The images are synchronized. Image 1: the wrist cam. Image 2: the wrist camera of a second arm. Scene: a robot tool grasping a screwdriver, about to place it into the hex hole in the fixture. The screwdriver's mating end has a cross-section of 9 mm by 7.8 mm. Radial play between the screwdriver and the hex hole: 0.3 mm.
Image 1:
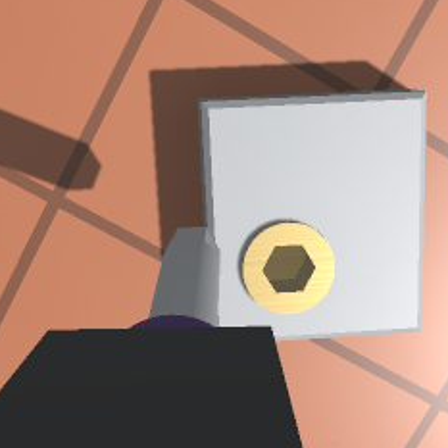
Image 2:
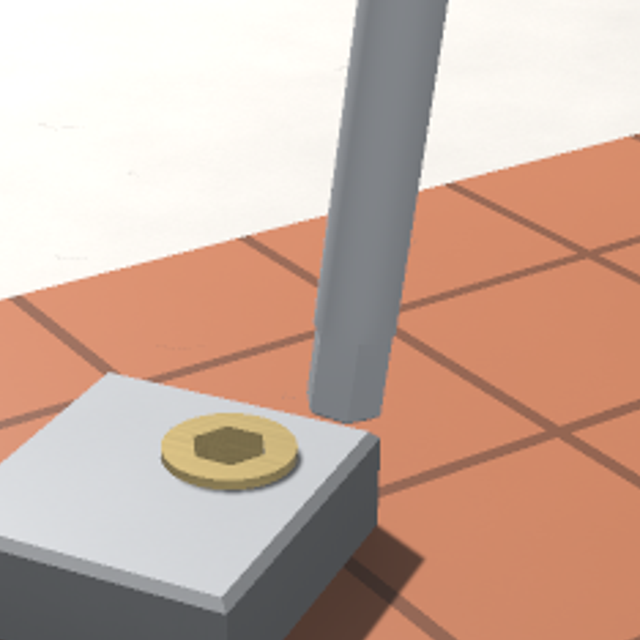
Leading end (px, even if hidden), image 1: (192, 250)
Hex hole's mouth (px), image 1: (289, 269)
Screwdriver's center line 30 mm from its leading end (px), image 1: (185, 305)
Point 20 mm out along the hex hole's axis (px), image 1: (306, 293)
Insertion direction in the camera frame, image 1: [-0.09, -0.33, 0.94]
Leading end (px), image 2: (342, 408)
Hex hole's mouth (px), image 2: (229, 445)
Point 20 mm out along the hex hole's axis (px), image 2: (228, 294)
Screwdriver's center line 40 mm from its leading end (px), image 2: (394, 59)
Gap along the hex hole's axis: 12 mm
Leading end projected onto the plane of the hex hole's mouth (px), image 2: (340, 504)
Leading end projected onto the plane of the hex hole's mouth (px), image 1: (189, 237)

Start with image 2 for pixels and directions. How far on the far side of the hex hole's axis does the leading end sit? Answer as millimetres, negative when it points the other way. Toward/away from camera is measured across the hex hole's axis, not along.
-13

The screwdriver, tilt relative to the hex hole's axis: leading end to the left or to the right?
Left

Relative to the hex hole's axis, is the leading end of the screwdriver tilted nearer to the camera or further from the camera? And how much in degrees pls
Nearer, 1 degree
